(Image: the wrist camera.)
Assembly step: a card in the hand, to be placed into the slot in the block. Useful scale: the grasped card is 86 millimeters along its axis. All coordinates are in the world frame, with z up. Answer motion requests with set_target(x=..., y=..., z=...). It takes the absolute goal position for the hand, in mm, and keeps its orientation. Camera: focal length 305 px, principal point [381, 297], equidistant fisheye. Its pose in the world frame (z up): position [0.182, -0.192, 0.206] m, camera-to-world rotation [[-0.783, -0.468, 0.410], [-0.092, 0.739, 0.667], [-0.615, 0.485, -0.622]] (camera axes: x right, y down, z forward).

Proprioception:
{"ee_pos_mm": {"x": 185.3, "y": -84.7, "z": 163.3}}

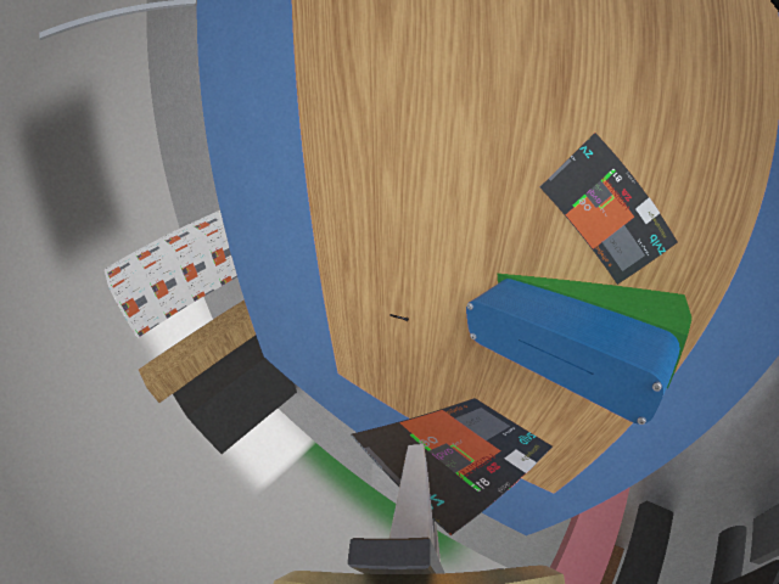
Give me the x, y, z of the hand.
{"x": 185.3, "y": -84.7, "z": 163.3}
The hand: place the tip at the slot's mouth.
set_target(x=181.1, y=-102.7, z=120.4)
